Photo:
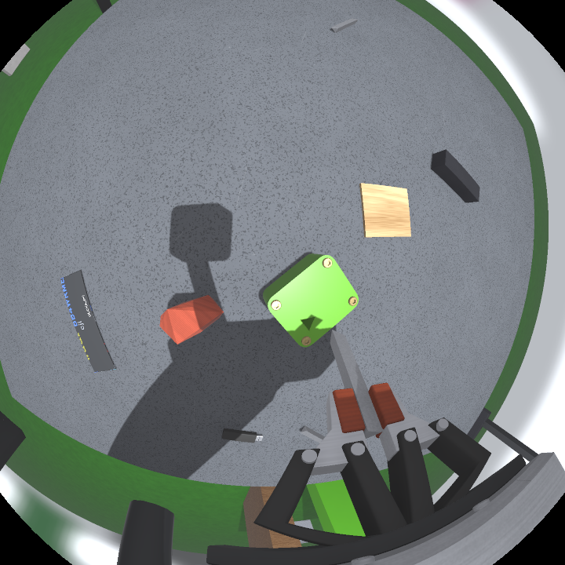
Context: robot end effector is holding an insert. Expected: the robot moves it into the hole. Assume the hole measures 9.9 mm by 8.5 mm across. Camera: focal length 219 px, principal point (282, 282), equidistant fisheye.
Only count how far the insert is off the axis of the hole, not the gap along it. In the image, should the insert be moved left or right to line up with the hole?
Left
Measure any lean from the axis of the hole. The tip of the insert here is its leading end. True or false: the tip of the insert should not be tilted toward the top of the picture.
True
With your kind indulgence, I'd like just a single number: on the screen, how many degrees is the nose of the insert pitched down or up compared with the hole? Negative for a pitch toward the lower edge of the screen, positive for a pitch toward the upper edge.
+14.3°
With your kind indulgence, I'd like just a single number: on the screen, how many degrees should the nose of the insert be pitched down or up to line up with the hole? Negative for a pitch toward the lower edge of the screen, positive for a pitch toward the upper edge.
-14.3°
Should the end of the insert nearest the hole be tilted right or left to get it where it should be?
left
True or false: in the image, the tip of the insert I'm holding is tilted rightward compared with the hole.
True
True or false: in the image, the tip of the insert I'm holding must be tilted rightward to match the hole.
False
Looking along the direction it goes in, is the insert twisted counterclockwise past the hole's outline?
No.
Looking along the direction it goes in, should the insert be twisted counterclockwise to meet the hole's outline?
Yes.
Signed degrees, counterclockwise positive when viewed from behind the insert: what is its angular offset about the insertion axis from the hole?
-35.9
